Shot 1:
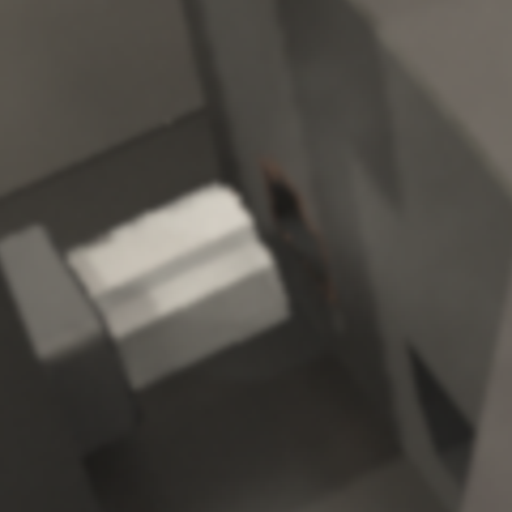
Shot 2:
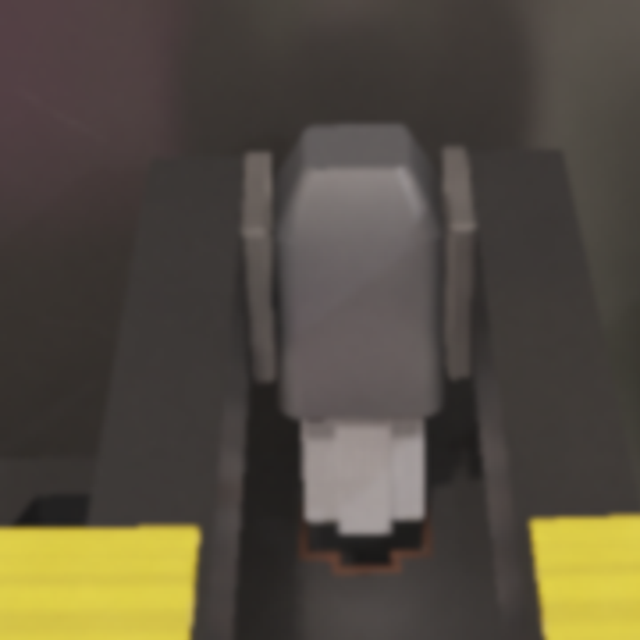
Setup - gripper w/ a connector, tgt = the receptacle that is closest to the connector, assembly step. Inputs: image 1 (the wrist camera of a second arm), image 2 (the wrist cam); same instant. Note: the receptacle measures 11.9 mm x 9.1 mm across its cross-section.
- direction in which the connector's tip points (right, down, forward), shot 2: [0.02, 0.86, 0.51]
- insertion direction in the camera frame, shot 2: [0.02, 0.83, 0.56]
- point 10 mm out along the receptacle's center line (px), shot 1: (191, 274)
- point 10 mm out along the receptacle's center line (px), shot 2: (363, 456)

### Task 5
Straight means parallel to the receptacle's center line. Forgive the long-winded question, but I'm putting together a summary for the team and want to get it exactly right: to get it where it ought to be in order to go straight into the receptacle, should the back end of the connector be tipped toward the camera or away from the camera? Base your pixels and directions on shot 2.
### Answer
Toward

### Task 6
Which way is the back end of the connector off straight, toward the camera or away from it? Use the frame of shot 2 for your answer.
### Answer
Away from the camera, by 3.3°.
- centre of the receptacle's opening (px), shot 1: (297, 229)
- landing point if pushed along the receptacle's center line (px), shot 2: (364, 530)
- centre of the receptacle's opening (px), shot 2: (365, 530)

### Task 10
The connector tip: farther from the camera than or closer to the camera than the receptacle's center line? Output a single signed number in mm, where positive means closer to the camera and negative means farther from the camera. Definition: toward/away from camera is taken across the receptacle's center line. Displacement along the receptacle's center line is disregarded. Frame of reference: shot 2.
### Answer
0.0
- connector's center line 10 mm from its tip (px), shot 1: (148, 298)
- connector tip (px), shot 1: (255, 248)
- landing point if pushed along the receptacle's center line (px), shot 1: (297, 230)

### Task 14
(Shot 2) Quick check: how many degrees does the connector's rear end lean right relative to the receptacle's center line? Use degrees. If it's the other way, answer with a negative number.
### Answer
+0.1

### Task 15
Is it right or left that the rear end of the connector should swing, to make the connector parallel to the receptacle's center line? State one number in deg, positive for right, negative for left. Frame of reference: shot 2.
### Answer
-0.1
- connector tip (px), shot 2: (364, 500)
